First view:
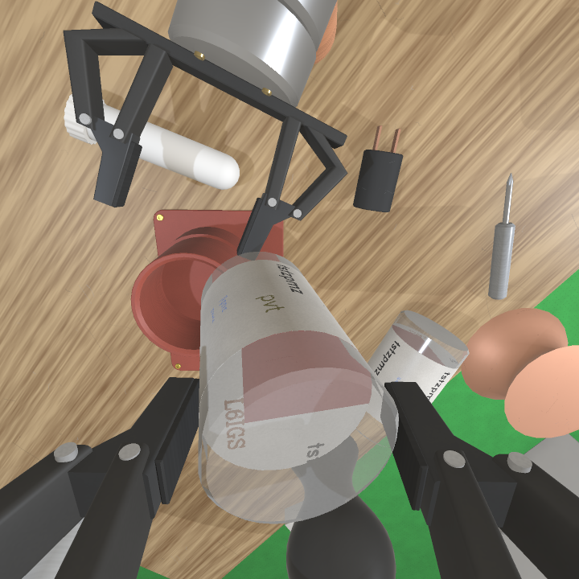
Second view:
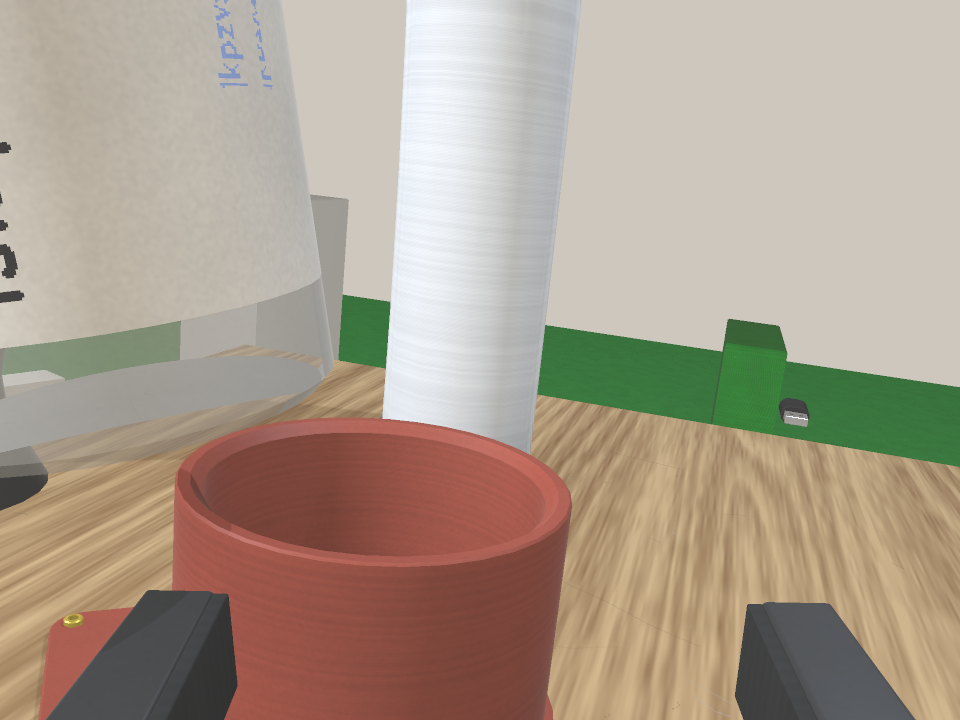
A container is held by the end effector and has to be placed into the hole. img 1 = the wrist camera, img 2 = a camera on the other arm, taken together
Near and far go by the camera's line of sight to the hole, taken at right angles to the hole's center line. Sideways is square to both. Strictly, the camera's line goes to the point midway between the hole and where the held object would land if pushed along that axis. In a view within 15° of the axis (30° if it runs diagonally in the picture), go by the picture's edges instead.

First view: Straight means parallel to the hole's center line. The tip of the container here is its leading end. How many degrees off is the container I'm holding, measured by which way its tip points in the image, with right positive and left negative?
-12°
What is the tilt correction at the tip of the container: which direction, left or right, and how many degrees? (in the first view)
Right, 12°
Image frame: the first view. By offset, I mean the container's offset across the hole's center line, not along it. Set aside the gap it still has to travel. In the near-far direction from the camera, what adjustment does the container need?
Move it farther from the camera.
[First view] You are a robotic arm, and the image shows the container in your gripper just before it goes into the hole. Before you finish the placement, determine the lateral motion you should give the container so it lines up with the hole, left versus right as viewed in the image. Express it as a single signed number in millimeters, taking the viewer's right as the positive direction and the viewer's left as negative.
-32.8 mm
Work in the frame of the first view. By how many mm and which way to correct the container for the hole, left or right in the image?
32.8 mm left
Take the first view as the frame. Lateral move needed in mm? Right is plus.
-32.8 mm
